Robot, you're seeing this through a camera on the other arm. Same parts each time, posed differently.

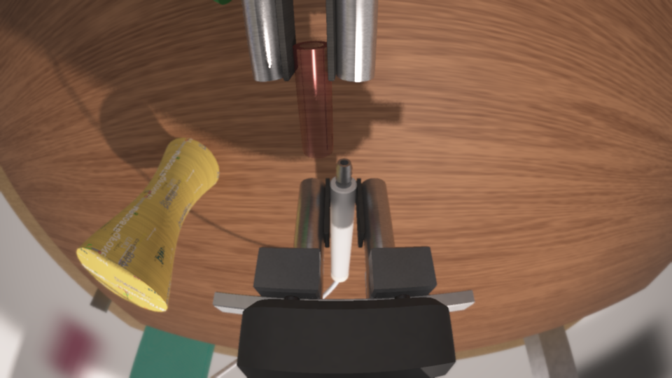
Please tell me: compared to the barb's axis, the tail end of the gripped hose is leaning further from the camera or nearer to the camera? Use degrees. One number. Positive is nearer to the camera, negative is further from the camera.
-0.3
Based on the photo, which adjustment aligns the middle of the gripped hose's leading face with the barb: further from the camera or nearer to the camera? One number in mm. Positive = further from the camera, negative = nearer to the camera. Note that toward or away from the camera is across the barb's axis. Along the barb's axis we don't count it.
-1.4
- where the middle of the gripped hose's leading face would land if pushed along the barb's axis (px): [318, 160]
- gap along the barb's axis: 6.1 mm

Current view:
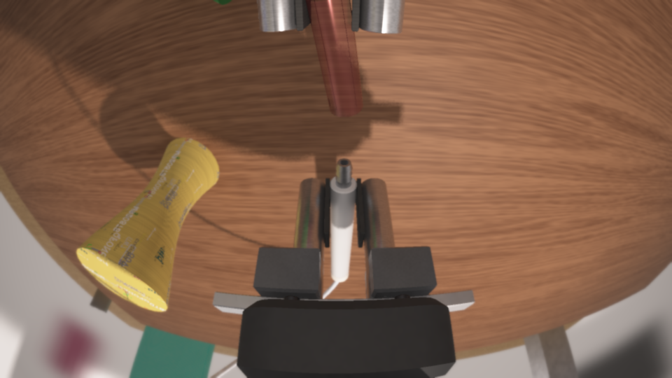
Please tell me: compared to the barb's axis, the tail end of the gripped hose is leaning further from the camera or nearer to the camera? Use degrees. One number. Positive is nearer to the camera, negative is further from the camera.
11.5
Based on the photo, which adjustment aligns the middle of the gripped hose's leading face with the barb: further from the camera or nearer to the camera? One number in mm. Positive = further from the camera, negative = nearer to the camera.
-3.6
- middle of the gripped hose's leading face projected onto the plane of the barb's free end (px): [344, 157]
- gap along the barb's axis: 25.5 mm

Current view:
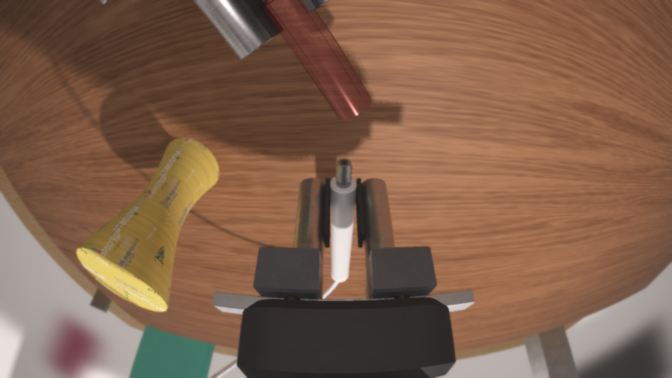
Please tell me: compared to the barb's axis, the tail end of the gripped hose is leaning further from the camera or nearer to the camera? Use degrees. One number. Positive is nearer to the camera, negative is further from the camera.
-3.6
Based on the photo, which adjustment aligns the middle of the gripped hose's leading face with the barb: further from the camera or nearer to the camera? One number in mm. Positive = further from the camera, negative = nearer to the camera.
9.4
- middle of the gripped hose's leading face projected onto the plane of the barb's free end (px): [351, 177]
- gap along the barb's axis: 31.8 mm

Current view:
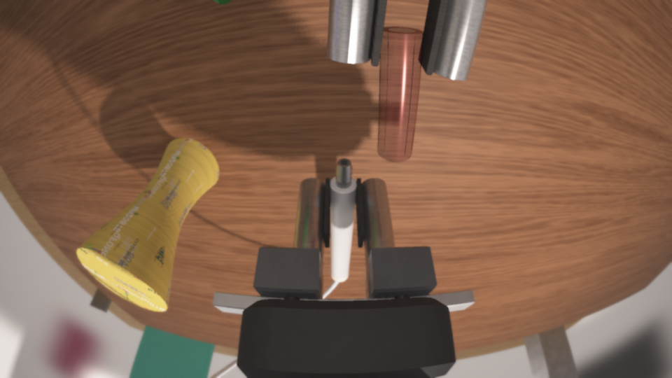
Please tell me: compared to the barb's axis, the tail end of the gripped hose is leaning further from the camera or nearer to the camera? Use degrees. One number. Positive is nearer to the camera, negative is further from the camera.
-0.9
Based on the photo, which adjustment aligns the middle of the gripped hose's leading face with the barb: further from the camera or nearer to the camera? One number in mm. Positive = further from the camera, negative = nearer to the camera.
8.3
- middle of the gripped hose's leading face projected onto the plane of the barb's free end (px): [389, 180]
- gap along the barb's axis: 14.9 mm

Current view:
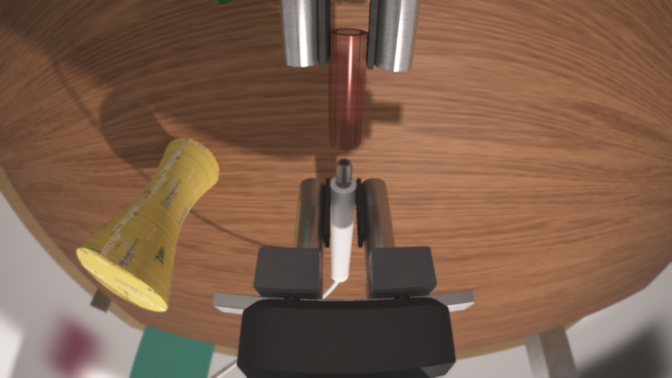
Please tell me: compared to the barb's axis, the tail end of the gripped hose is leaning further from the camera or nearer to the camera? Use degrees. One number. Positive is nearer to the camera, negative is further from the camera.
0.0
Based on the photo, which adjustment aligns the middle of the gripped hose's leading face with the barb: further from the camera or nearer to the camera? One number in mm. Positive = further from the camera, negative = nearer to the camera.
0.0
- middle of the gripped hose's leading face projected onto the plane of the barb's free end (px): [344, 162]
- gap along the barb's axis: 11.1 mm

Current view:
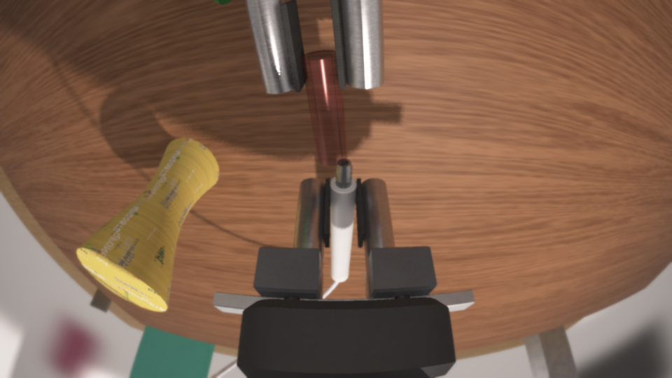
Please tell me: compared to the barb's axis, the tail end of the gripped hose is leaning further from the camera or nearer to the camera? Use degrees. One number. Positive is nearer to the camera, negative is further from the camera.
-0.9
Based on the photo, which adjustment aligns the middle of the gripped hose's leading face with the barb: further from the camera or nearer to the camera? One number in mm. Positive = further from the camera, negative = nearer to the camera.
-0.5
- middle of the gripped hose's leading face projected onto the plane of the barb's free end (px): [332, 161]
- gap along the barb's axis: 2.6 mm

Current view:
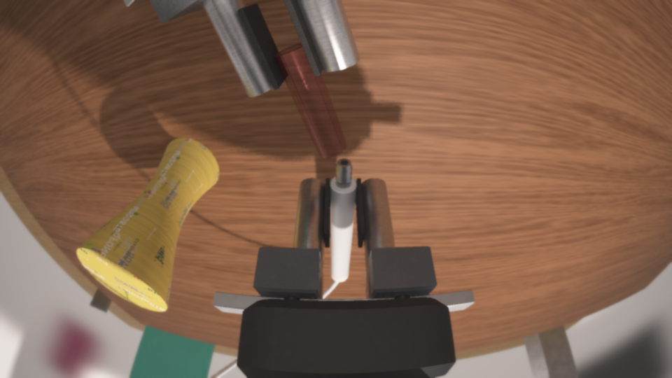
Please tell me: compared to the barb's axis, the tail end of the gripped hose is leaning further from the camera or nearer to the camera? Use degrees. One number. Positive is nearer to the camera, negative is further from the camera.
-1.7
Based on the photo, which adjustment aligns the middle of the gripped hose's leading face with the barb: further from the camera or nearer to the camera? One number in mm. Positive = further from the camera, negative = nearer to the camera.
-0.4
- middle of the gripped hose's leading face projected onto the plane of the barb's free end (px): [332, 161]
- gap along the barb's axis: 7.2 mm
